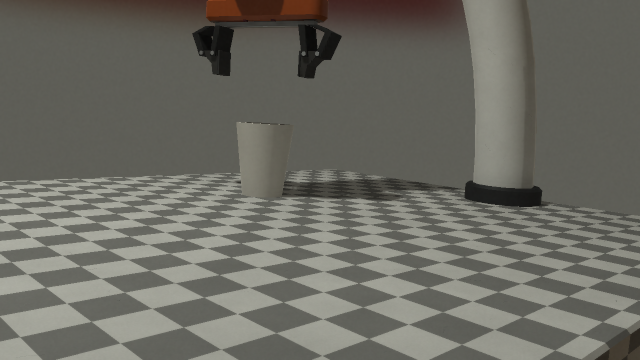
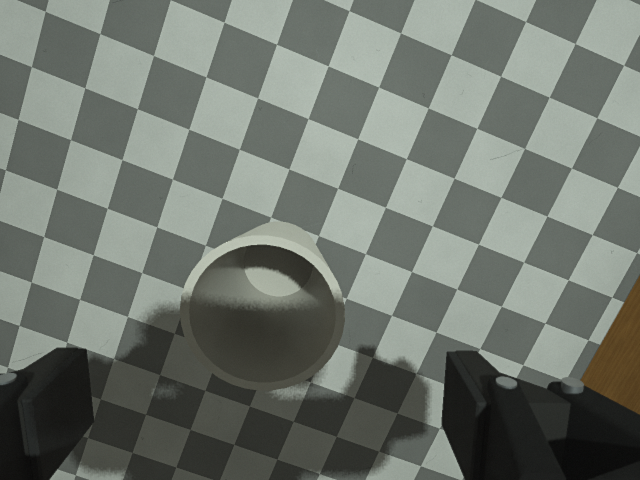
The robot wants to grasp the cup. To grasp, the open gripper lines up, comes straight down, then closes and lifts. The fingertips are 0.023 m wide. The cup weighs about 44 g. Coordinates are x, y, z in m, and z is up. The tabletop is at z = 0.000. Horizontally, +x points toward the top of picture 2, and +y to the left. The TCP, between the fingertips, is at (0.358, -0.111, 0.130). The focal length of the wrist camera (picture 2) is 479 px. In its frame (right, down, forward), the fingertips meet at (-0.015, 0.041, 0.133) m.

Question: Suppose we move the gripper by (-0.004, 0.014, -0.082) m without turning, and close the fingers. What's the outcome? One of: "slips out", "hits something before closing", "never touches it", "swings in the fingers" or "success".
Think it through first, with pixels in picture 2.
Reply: Open fingertips: (146, 297) and (365, 299)
Their height above the table: 0.047 m
Way in: clear.
The fingers overlap it by 0.031 m from their tips.
Width at the pads: 0.060 m
Once gripped, the pads press on it about 5° from head-on.
Weight: about 44 g
Center of mass: (272, 282), 0.005 m horizontally from the middle of where it's gripped
The pads can hold that.
Answer: success

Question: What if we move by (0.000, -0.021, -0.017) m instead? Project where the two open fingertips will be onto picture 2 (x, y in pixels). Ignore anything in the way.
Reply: (182, 356) and (494, 359)

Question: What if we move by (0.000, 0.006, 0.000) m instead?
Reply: (68, 385) and (420, 387)
